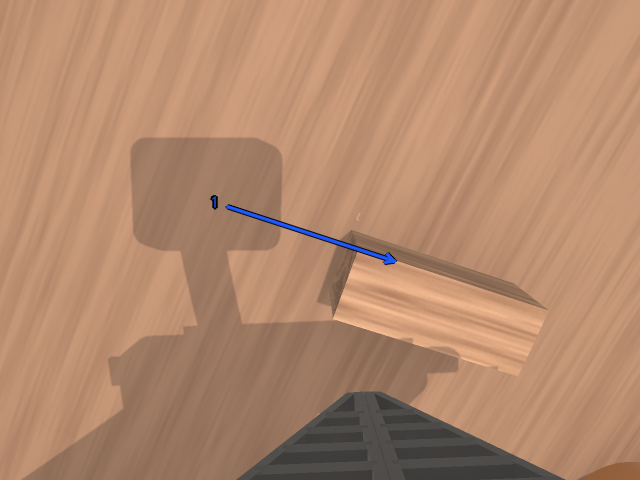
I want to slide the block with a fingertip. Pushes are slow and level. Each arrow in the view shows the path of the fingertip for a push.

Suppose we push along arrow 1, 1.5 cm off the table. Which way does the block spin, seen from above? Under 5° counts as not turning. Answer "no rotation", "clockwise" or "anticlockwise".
clockwise
